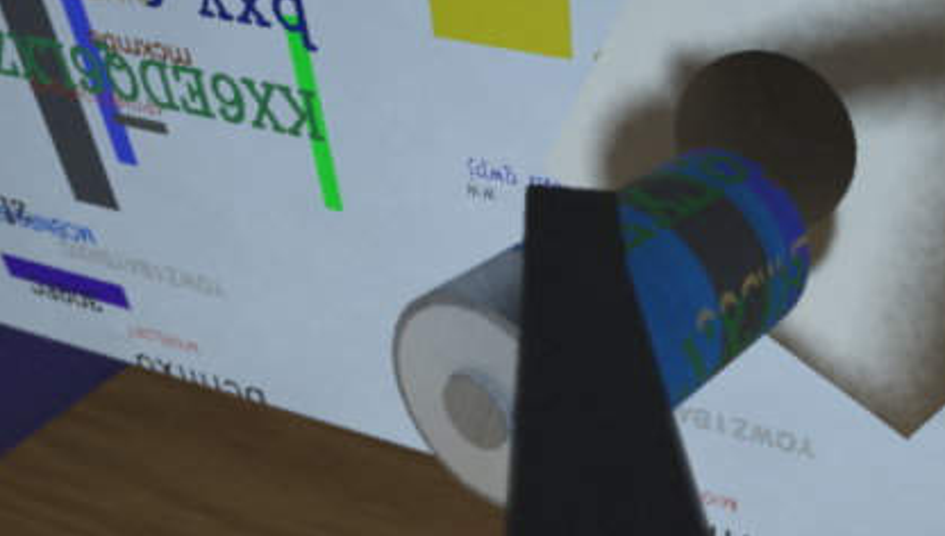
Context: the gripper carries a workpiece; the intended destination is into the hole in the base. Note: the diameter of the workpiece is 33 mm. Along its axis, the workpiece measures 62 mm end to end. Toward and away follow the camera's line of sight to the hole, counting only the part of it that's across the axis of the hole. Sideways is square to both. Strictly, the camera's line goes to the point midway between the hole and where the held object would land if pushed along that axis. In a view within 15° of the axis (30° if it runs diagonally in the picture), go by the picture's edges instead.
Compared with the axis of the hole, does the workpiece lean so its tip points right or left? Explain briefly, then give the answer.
Tip at [725, 242]
50 mm back along its center line: [535, 371]
If it were straight, that would be at [597, 411]
The difference has a component of 73.3 px left
At about 7.3 px/mm, that's 73.3 / 7.3 = 10.0 mm
Its rear end leans asin(10.0 / 50) = 12° that way, so its tip points right
So: Right
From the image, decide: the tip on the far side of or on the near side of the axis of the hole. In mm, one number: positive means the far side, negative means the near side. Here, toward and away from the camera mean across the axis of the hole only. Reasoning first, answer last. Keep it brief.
Tip at [725, 242], hole at [763, 146]
Gap along the axis ≈ 13.3 mm
Pushed straight in, it lands at [751, 208]
Its miss has a component of 55.4 px to the far side
Scale that way ≈ 4.91 px/mm
Offset = 55.4 / 4.91 = 11.3 mm
So: 11.3
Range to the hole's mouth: 18.5 cm
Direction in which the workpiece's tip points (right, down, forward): [0.55, -0.46, 0.70]
